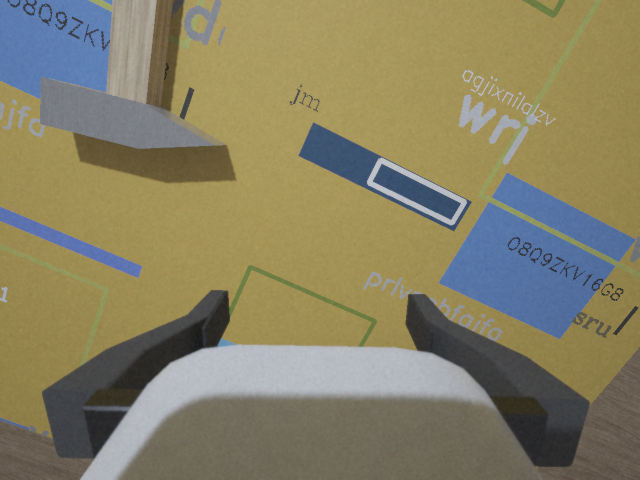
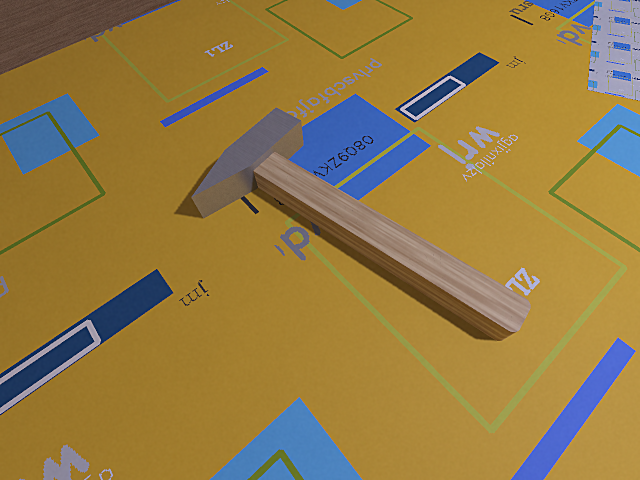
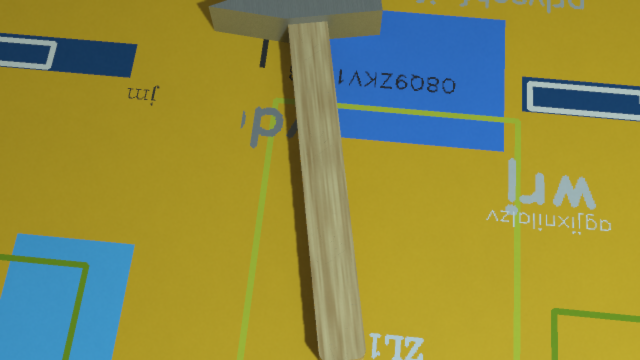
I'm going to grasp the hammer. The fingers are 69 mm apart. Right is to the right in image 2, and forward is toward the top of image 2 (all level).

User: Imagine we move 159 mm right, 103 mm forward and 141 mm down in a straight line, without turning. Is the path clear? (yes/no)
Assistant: no
